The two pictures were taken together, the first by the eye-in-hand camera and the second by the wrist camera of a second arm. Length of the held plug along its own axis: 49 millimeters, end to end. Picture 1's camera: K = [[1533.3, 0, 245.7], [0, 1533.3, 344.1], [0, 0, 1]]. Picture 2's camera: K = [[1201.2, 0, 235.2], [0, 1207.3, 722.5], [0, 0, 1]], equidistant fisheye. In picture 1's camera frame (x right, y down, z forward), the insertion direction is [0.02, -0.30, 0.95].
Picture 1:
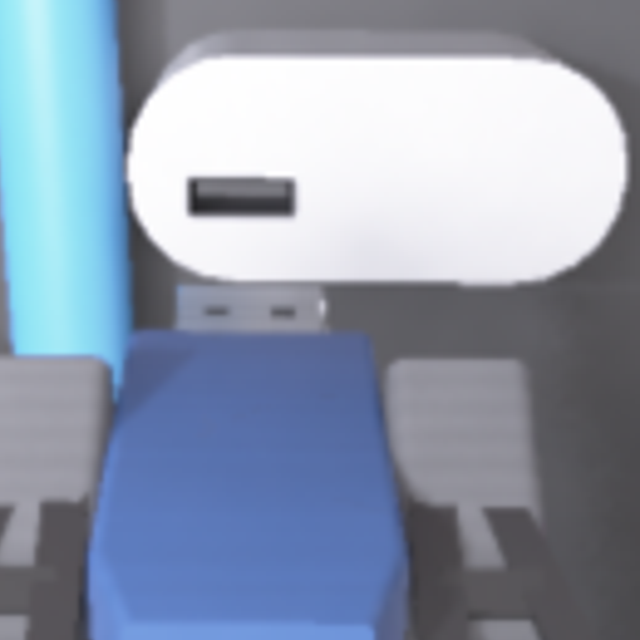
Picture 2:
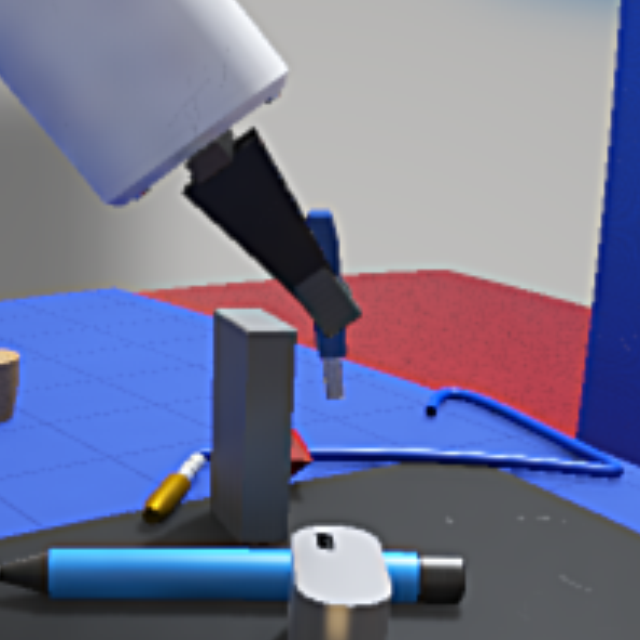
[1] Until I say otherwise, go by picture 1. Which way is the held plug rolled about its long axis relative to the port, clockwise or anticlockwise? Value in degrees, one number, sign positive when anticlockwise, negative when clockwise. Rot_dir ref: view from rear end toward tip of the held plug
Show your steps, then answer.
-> Across its tip, its midline runs from (178, 308) to (321, 309)
Matched to the port, that would run from (178, 308) to (321, 309)
So it's rolled about 0°
Answer: 0
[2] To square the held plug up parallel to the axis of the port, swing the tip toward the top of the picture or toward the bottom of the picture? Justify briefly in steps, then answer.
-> Tip at (250, 308)
30 mm back along its center line: (248, 491)
If it were straight, that would be at (244, 438)
The difference has a component of 54.2 px toward the bottom of the picture
At about 14.13 px/mm, that's 54.2 / 14.13 = 3.8 mm
Its rear end leans asin(3.8 / 30) = 7° that way, so its tip points toward the top of the picture
Answer: down
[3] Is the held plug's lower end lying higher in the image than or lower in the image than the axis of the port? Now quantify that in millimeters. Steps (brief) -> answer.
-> Tip at (250, 308), port at (241, 197)
Gap along the axis ≈ 43.0 mm
Pushed straight in, it lands at (255, 199)
Its miss has a component of 1.8 px toward the bottom of the picture
Scale that way ≈ 8.87 px/mm
Offset = 1.8 / 8.87 = 0.2 mm
Answer: lower, 0.2 mm
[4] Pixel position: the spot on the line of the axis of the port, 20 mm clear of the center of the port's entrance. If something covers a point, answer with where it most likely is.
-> (237, 240)
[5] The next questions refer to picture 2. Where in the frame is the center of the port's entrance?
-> (325, 541)
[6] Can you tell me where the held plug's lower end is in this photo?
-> (334, 393)
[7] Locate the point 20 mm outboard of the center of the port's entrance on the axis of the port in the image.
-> (329, 473)
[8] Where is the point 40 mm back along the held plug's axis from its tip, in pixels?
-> (322, 246)
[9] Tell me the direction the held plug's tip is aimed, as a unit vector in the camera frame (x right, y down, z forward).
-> [0.10, 0.85, 0.51]
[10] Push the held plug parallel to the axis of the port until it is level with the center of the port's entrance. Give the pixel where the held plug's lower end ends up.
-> (325, 543)
